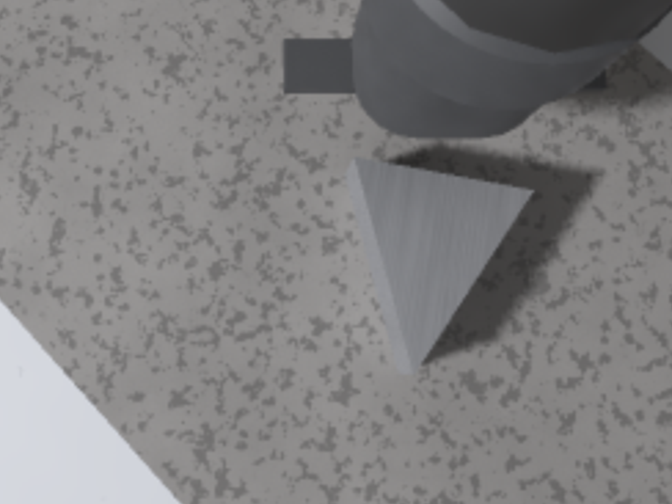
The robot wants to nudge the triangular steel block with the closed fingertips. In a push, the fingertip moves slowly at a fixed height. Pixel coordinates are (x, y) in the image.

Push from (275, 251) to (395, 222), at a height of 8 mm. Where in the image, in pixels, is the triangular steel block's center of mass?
(424, 244)

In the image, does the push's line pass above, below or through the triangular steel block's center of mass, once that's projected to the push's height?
Above it

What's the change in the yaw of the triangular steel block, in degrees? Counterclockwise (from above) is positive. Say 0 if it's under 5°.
-21
